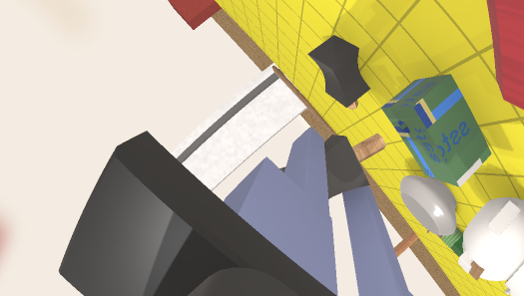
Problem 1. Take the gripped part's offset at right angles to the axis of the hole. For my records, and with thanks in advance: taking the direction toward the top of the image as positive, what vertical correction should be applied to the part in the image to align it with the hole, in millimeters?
-2 mm
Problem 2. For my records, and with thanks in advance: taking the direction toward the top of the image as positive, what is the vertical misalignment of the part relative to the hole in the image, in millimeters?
+2 mm
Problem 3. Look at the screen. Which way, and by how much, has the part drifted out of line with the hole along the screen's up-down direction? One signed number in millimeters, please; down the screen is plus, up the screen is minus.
-2 mm
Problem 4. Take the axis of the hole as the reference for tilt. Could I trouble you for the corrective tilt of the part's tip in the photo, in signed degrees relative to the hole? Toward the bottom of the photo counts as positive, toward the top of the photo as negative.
-11°
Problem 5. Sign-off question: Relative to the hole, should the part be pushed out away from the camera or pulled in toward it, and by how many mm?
In toward the camera, 5 mm
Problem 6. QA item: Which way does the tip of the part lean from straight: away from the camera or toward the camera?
The tip leans 4° away from the camera.
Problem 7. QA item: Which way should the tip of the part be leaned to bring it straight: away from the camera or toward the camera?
The tip should be leaned 4° toward the camera.
